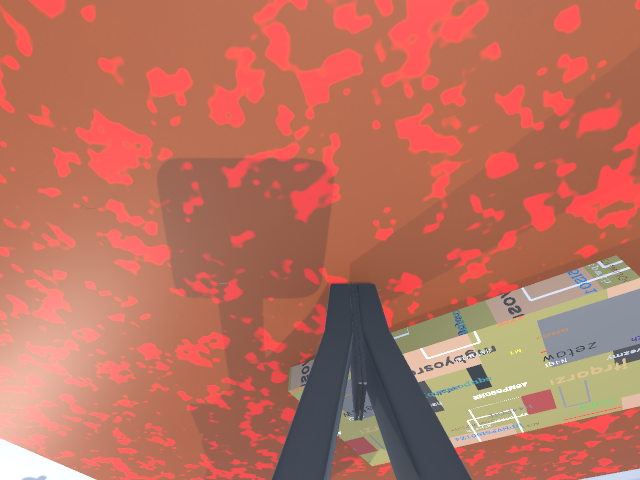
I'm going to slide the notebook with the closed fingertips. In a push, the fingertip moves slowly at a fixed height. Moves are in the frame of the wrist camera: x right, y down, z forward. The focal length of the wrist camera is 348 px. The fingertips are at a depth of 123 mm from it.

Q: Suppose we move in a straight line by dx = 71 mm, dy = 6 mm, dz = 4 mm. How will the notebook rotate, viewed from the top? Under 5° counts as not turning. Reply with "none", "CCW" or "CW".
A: CW

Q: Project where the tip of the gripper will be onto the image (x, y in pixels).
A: (544, 318)

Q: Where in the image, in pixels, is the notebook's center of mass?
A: (465, 385)

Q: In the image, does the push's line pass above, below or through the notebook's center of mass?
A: Above it
